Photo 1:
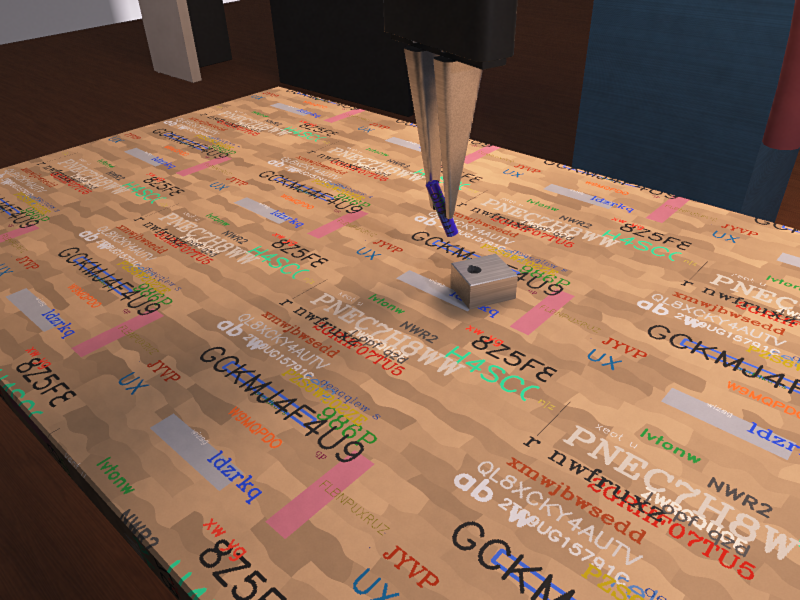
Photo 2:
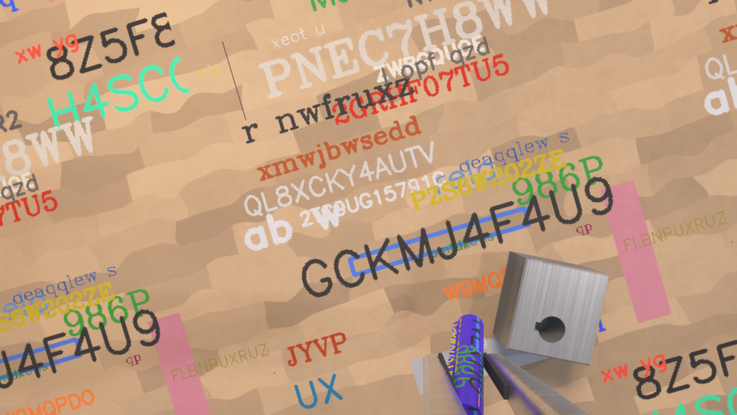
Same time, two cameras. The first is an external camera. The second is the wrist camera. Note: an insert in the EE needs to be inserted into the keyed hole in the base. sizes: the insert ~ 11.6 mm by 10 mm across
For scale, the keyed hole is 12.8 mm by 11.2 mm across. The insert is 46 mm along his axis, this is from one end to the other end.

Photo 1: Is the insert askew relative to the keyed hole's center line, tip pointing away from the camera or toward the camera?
Toward
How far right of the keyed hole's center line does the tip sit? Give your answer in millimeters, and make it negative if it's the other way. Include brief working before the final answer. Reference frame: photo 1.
Tip at (452, 233), keyed hole at (474, 269)
Gap along the axis ≈ 13.0 mm
Pushed straight in, it lands at (452, 247)
Its miss has a component of 22.7 px left
Scale that way ≈ 1.28 px/mm
Offset = 22.7 / 1.28 = 17.7 mm
Answer: -17.7
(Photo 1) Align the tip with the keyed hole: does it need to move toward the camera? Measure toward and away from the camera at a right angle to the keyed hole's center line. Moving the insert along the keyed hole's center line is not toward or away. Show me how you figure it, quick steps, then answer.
Photo 1: tip at (452, 233), keyed hole at (474, 269)
Photo 2: tip at (470, 325), keyed hole at (552, 329)
Let g be the gap along the axis, d the offset away from photo 1's camera, and s the offset to the right in photo 1
s ≈ -17.8 mm
In photo 1 it looks 28.0 mm out along the axis: 0.85 g + 0.52 d + 0.01 s = 28.0
In photo 2 it looks -22.7 mm out along the axis: 0.48 g - 0.88 d - 0.01 s = -22.7
Solving: g = 12.9 mm, d = 33.1 mm
Answer: Yes
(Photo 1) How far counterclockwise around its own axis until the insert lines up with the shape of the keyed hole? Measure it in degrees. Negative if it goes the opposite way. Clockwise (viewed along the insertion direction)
-12
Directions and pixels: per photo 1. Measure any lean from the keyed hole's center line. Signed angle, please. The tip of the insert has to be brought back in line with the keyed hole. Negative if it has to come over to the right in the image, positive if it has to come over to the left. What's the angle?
22°
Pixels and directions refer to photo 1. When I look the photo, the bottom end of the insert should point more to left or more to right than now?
left
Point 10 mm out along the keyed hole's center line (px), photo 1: (474, 258)
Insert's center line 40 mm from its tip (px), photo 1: (434, 189)
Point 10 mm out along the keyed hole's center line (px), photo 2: (562, 337)
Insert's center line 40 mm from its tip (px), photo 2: (466, 402)
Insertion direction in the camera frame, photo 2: [0.02, -0.03, 1.00]
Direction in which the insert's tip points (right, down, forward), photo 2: [0.26, -0.30, 0.92]
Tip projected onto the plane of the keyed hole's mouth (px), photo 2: (463, 315)
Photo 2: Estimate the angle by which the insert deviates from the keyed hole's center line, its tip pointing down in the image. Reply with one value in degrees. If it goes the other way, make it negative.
-16
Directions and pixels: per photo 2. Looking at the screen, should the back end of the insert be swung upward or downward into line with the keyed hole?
upward
